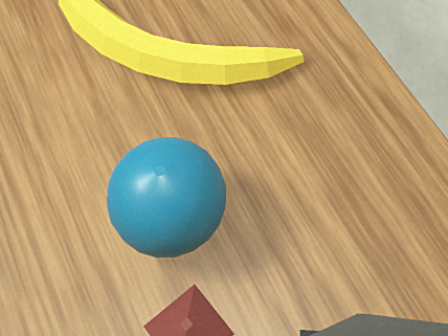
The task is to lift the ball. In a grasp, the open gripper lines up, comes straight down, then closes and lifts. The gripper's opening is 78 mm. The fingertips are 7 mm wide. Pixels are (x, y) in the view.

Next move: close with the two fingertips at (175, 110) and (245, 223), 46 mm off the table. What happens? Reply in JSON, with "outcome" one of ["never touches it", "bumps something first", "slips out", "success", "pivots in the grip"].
{"outcome": "slips out"}
